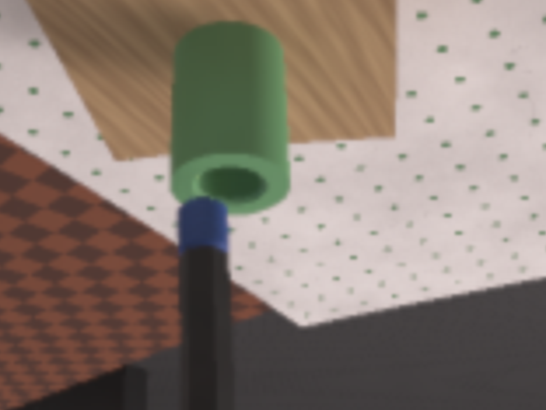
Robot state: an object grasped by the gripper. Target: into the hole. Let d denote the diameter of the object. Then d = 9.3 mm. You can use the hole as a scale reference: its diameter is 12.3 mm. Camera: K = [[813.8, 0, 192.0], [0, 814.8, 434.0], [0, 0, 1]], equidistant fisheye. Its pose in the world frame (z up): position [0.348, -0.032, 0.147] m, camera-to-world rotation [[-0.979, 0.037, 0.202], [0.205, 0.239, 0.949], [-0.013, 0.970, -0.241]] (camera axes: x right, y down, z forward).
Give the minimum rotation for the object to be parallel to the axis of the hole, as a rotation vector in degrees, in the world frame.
[1, 2, 0]
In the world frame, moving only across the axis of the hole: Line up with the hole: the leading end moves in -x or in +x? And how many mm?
5 mm -x
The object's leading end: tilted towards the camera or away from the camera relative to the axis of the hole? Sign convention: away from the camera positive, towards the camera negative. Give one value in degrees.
-1
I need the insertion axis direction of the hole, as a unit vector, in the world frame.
[0.00, 0.00, -1.00]
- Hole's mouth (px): (229, 186)
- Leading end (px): (202, 206)
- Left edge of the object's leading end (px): (182, 206)
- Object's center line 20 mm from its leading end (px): (205, 305)
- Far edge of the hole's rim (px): (229, 203)
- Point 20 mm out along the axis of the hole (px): (230, 282)
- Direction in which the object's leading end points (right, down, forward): [-0.02, -0.97, 0.22]
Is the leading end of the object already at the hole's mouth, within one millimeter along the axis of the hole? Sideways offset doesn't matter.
No
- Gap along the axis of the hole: 4 mm
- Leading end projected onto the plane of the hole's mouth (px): (202, 186)
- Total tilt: 2 degrees
